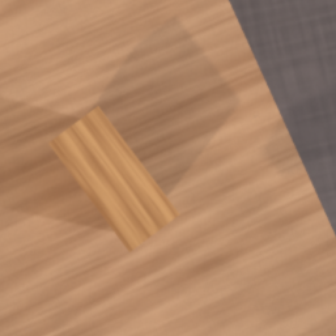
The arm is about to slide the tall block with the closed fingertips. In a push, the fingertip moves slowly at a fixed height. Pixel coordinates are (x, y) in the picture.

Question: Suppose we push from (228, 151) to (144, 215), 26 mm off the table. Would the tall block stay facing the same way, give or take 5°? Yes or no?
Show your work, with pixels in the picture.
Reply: In the picture, it goes mostly left.
The center of mass is at (112, 178).
The push's line passes below the center of mass.
Pushing left, below the center of mass, turns it clockwise.
Answer: No
